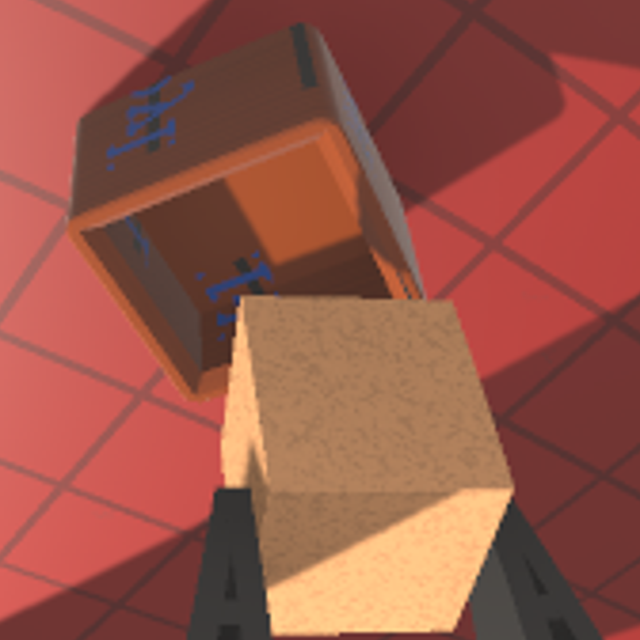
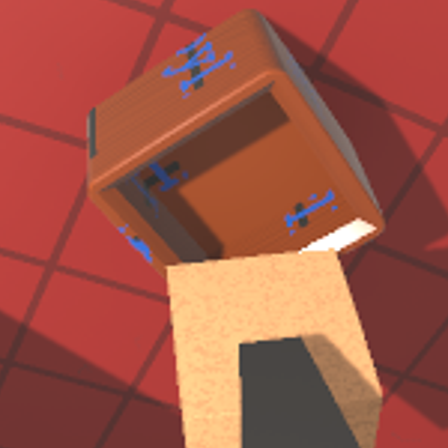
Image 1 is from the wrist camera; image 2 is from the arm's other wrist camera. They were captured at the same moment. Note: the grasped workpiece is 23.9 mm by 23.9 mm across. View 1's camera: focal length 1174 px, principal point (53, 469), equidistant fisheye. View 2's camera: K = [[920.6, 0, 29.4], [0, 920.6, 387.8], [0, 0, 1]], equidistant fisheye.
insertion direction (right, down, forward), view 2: [0.05, -0.71, 0.70]
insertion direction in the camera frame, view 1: [0.06, -0.76, 0.65]
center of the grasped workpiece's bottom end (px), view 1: (332, 376)
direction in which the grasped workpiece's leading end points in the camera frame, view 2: [0.02, -0.74, 0.67]
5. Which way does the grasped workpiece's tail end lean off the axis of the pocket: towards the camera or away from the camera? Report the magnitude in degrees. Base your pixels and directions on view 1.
towards, 1°
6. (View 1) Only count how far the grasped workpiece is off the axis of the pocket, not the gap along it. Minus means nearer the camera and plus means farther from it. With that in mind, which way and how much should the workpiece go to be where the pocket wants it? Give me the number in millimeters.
-3 mm
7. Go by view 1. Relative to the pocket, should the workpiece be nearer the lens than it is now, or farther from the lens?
Nearer
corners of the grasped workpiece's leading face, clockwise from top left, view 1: (240, 295), (451, 300), (409, 447), (220, 446)
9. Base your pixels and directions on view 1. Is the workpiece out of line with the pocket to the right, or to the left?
right
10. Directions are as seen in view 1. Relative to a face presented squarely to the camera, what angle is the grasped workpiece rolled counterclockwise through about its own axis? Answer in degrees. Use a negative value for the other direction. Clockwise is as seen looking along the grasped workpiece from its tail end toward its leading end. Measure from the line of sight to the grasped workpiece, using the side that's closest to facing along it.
-18
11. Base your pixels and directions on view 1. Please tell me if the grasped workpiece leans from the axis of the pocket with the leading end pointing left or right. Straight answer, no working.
left
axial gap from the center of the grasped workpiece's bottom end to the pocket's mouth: 16 mm
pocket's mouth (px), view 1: (255, 275)
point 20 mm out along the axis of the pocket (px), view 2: (260, 290)
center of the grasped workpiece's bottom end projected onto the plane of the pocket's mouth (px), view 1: (318, 284)
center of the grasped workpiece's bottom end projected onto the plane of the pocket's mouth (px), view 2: (238, 250)
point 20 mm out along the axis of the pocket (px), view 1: (266, 389)
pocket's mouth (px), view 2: (242, 209)
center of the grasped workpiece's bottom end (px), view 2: (252, 317)
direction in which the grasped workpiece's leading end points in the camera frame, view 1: [0.02, -0.74, 0.67]
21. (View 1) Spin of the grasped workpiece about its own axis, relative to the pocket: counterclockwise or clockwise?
clockwise
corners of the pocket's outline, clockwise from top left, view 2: (115, 194), (271, 96), (361, 225), (215, 306)
